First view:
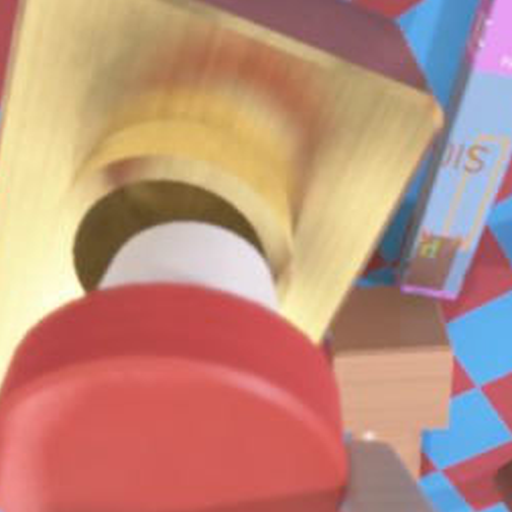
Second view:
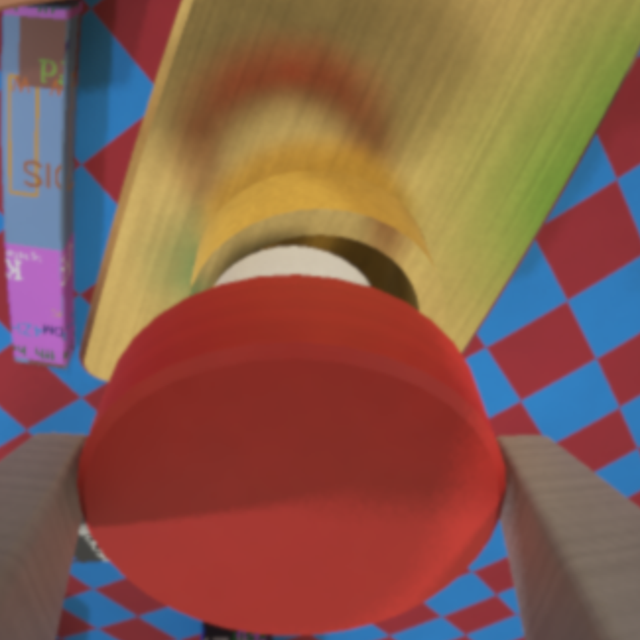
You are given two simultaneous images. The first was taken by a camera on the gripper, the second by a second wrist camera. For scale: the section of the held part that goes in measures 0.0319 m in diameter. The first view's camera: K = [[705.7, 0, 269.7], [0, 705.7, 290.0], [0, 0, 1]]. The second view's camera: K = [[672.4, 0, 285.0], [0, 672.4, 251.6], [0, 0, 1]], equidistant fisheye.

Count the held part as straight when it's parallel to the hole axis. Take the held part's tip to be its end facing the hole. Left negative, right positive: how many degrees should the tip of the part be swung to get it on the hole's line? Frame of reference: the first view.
2°

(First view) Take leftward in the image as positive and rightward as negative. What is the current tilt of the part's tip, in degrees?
2°

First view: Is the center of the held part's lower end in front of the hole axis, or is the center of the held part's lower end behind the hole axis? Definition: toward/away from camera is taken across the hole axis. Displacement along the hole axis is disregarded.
Behind

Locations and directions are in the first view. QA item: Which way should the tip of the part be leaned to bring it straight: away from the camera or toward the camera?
The tip should be leaned 4° away from the camera.

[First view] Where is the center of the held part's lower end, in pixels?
[191, 289]

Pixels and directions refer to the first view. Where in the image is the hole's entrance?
[169, 267]

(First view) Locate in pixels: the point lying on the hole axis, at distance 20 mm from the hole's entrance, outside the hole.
[150, 344]

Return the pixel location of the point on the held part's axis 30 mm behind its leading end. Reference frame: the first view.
[171, 435]

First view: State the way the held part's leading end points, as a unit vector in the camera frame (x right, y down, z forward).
[0.00, -0.64, 0.77]

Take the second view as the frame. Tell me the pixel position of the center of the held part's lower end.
[292, 327]

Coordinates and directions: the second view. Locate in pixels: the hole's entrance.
[316, 326]

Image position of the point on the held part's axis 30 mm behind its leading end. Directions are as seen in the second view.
[291, 468]

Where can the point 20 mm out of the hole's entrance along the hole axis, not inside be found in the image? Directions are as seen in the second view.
[323, 416]

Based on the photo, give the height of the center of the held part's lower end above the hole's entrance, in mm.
3.2 mm

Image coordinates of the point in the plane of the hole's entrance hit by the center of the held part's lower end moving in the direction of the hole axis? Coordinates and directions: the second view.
[292, 315]

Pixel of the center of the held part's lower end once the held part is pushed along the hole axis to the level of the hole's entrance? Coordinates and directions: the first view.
[193, 279]
